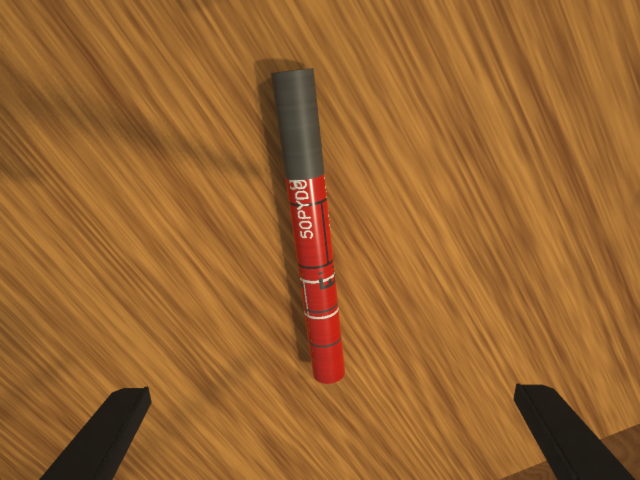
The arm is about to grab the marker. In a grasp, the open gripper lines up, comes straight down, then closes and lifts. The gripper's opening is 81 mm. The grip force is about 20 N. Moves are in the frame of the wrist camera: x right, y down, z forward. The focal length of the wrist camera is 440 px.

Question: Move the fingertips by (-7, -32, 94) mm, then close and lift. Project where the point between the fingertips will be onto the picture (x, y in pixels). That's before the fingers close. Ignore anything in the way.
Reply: (310, 244)

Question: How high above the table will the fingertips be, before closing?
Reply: 8 mm

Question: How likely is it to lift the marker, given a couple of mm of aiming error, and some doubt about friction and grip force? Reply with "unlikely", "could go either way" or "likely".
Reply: likely

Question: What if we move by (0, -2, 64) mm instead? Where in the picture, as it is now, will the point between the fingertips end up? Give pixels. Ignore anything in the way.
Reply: (326, 328)

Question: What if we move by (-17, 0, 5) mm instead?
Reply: (256, 385)

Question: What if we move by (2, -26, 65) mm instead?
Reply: (331, 261)

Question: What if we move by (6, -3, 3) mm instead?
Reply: (354, 375)
